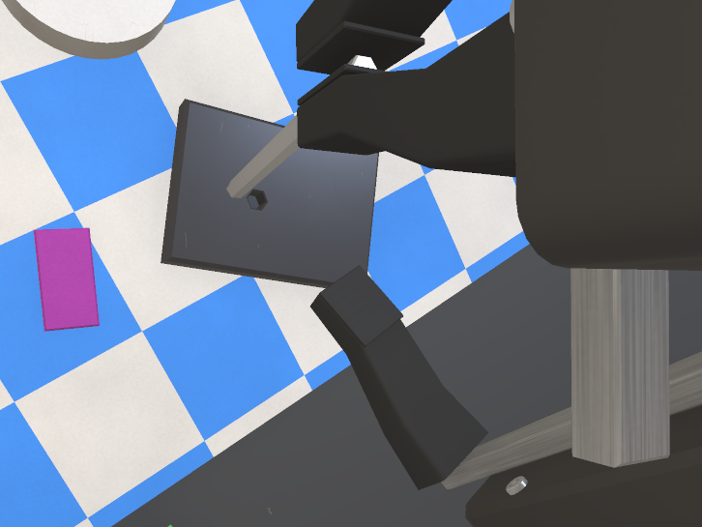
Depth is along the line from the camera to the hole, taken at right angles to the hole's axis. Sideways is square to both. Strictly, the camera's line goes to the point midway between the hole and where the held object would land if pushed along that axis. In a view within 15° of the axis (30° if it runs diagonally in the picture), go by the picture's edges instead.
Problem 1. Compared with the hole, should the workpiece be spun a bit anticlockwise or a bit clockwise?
clockwise
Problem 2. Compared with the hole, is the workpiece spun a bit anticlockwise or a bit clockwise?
anticlockwise
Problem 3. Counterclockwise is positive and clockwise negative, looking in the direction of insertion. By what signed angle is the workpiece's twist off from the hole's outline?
+8°
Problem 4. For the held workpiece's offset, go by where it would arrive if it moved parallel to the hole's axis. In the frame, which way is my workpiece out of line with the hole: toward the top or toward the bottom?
top
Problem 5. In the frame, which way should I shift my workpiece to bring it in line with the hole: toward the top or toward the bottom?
bottom
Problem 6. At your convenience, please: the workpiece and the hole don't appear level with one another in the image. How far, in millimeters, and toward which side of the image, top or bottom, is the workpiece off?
Toward the top, 6.2 mm
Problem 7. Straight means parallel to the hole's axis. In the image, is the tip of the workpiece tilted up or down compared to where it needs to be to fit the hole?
down
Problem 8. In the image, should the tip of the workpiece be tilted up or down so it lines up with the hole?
up
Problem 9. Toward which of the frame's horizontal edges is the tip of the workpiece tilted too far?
Toward the bottom edge
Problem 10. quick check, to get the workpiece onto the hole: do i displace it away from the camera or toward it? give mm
away from the camera, 8.4 mm
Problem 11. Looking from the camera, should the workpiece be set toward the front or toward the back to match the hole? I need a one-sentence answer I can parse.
It should be set toward the back.
